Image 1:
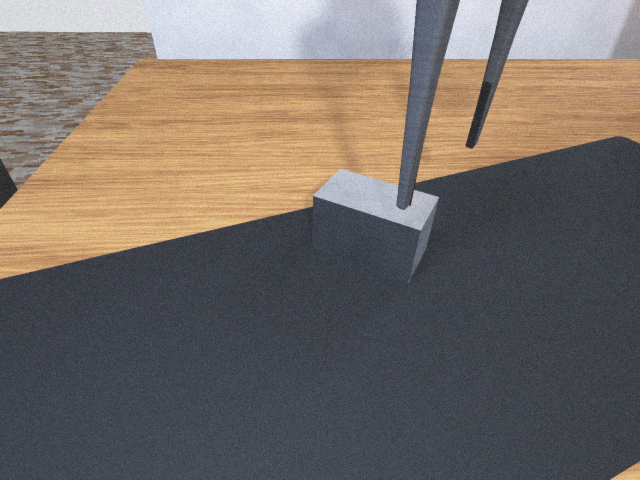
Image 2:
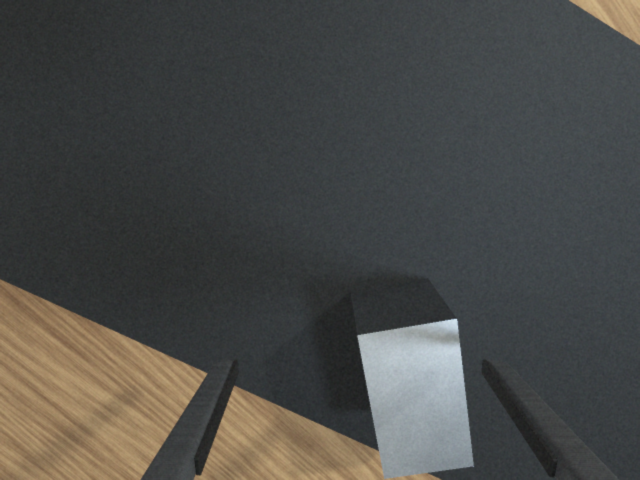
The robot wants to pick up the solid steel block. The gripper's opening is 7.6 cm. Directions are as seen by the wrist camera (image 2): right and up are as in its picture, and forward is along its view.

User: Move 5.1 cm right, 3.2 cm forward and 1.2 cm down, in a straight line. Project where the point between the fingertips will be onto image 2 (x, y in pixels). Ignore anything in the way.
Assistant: (479, 368)

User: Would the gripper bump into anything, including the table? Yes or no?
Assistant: Yes

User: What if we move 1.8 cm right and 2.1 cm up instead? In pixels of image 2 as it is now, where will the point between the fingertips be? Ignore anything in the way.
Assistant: (416, 299)

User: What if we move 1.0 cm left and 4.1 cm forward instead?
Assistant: (326, 334)

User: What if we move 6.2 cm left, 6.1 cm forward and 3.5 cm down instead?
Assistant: (214, 397)

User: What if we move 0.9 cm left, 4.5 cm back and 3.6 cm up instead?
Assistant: (336, 259)

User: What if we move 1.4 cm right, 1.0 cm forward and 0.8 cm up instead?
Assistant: (397, 332)

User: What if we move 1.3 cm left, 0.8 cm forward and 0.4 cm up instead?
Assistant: (318, 347)

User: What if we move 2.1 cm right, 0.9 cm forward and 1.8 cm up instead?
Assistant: (418, 302)
